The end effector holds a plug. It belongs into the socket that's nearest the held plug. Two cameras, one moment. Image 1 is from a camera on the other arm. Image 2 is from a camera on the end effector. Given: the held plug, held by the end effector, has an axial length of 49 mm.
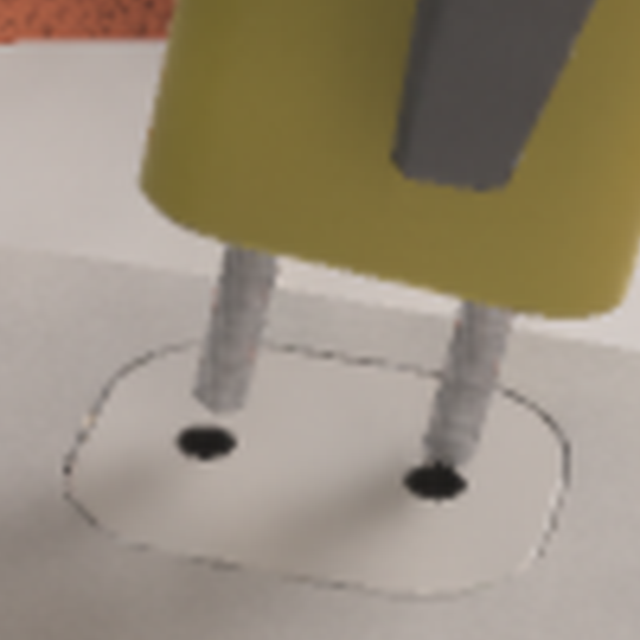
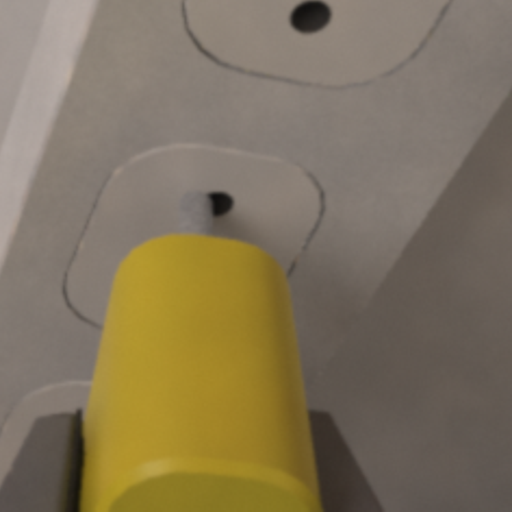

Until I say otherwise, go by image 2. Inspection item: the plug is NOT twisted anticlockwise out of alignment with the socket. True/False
False

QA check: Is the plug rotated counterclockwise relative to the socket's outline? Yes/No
Yes

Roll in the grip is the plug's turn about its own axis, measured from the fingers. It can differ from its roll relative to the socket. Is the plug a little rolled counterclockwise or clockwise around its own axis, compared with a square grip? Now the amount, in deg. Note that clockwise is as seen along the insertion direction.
clockwise, 11°

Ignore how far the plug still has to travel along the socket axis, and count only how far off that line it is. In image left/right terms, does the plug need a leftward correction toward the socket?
No

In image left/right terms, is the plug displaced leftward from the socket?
Yes

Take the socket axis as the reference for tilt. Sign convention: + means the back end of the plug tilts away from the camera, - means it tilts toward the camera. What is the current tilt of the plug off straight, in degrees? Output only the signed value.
-11

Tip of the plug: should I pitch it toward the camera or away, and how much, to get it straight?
Toward, 11°

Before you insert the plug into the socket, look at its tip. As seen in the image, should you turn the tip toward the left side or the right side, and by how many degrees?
The left side, 4 degrees

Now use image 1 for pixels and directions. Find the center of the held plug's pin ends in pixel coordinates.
(332, 430)

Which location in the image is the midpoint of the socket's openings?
(319, 461)

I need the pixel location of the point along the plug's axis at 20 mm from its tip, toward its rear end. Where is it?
(388, 210)

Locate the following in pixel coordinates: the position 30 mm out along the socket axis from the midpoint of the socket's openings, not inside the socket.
(339, 138)

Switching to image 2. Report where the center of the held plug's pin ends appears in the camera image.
(181, 257)

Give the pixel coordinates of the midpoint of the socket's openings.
(192, 250)

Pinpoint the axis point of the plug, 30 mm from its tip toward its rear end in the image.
(183, 439)

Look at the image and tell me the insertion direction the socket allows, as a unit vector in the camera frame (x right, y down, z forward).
[-0.11, -0.58, 0.81]

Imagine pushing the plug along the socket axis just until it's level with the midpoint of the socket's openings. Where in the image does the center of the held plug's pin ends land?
(180, 246)

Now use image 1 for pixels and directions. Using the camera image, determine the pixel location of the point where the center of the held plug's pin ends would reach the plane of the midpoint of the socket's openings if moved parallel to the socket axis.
(331, 450)
